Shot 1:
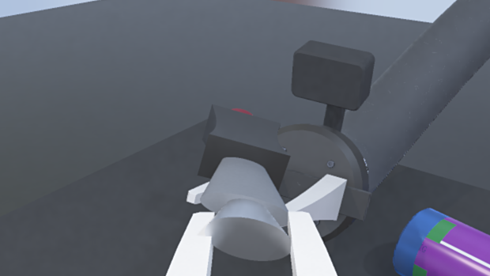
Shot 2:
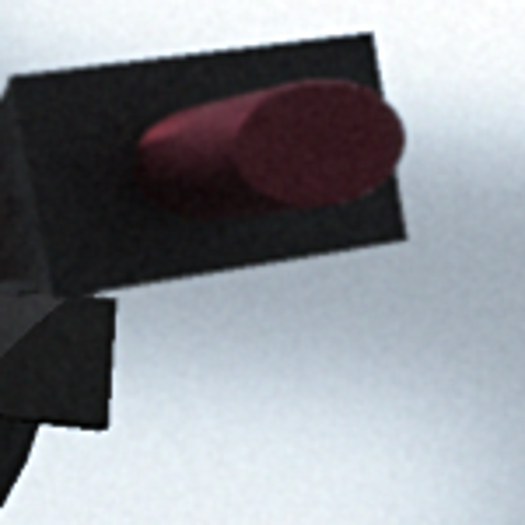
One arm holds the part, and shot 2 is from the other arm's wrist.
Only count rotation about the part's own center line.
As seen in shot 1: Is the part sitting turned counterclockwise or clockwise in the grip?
Clockwise

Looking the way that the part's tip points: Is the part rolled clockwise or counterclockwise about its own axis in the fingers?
Clockwise
